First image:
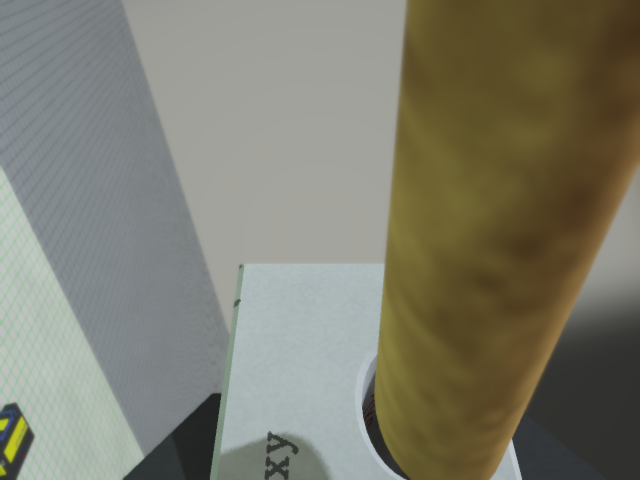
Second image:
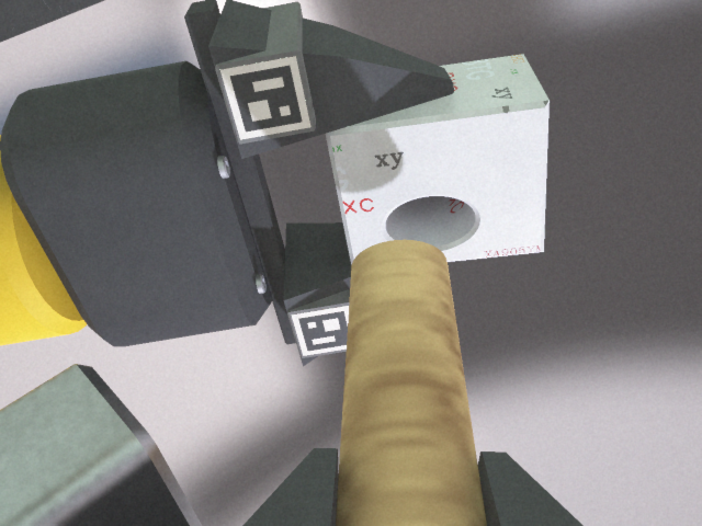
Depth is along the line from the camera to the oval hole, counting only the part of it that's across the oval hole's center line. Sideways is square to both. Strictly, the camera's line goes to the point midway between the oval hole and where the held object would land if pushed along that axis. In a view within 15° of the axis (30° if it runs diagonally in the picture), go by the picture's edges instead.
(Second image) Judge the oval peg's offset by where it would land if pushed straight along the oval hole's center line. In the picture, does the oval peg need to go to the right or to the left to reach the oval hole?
It needs to go to the right.
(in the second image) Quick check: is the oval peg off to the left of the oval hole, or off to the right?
It's off to the left.
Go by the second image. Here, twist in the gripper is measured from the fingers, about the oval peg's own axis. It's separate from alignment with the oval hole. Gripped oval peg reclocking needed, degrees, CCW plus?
-6°
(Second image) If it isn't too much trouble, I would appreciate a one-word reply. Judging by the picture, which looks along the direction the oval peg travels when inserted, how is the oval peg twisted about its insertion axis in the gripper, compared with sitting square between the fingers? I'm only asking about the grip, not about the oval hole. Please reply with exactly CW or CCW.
CCW
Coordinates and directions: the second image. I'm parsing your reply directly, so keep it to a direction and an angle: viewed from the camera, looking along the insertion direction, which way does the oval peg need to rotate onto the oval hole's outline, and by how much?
counterclockwise 2°
